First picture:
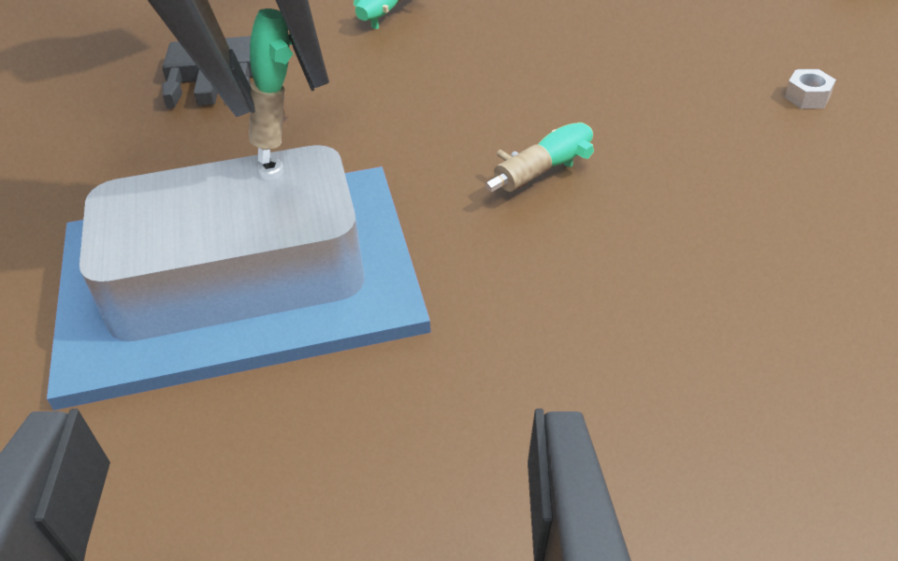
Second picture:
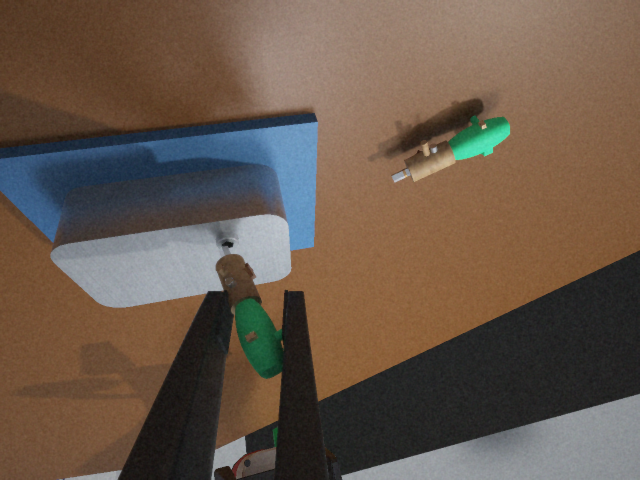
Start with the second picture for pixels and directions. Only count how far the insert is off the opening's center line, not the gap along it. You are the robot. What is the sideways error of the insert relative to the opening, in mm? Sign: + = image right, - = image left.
-1.4 mm
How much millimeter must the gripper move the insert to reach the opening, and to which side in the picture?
1.4 mm to the right
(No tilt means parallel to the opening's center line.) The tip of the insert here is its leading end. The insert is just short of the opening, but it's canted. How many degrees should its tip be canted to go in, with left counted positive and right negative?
-13°
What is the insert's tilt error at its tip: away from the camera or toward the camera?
The tip is off by 7° away from the camera.
